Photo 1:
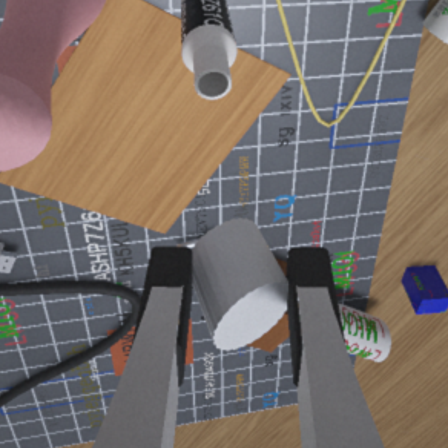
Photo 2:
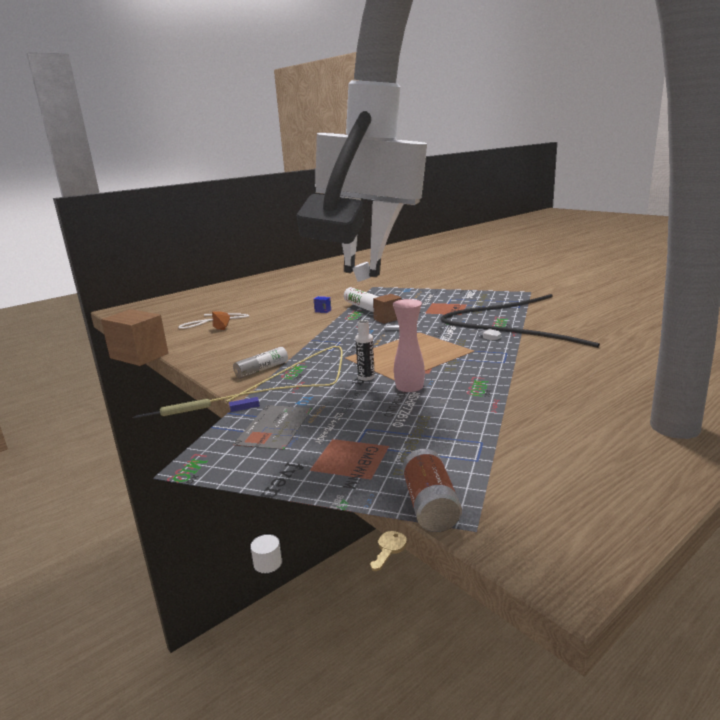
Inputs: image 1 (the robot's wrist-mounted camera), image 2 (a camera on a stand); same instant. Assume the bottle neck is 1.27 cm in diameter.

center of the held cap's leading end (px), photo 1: (223, 248)
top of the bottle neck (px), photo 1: (213, 84)
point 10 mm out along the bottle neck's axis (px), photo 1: (215, 104)
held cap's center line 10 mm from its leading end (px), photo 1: (240, 286)
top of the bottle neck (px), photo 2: (363, 321)
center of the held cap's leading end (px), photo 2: (365, 278)
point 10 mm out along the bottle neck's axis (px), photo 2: (362, 313)
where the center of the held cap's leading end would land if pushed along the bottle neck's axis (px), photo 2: (367, 318)
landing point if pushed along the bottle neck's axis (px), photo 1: (210, 116)
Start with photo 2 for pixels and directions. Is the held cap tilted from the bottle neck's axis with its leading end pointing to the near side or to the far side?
near side
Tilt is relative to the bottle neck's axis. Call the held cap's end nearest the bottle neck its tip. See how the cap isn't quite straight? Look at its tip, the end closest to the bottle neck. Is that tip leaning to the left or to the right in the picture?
Right
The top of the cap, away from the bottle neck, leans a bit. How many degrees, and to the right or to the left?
17° to the left
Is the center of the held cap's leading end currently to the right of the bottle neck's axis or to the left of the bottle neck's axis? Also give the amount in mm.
5.5 mm right
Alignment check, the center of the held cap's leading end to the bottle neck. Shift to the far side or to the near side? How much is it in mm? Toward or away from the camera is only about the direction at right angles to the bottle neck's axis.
12.4 mm to the near side
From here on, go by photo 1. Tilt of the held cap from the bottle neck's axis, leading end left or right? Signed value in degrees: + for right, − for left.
-19
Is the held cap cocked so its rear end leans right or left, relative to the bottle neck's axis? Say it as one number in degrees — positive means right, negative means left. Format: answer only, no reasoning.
+19
